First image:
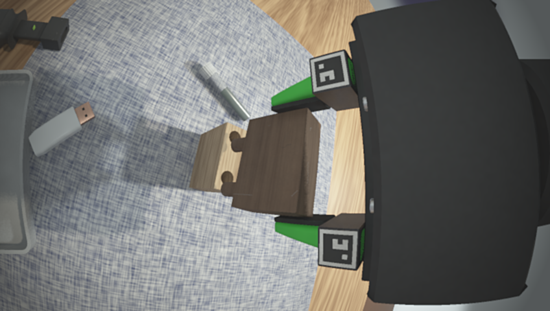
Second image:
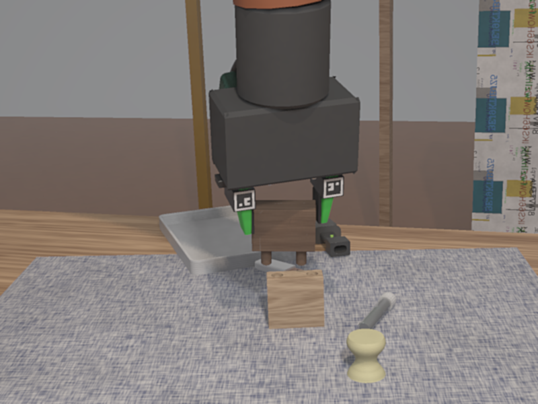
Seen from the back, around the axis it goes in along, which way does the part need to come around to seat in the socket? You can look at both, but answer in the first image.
Counterclockwise

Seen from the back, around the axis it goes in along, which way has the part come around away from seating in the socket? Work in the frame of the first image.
Clockwise

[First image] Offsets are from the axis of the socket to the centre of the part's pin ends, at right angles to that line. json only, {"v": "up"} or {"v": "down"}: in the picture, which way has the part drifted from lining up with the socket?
{"v": "down"}

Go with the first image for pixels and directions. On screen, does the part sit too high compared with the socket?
No

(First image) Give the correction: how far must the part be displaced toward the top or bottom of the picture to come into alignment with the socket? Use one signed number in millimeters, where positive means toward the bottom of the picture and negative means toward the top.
-5.8 mm

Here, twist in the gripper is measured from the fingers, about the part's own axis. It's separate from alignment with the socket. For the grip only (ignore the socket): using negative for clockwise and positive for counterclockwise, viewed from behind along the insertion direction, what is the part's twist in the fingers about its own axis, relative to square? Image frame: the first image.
-18°

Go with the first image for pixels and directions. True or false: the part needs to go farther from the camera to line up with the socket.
True

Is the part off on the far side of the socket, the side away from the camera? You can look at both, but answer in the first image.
No

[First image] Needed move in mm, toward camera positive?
-7.3 mm

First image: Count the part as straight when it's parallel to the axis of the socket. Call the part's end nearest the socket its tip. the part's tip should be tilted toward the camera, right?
no

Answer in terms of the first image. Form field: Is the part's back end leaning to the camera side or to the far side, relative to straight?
The back end leans 11° to the far side.

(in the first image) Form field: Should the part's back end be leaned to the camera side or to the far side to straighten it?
The back end should be leaned 11° to the camera side.

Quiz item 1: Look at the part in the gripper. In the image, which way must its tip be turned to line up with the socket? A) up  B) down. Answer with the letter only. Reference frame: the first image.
B
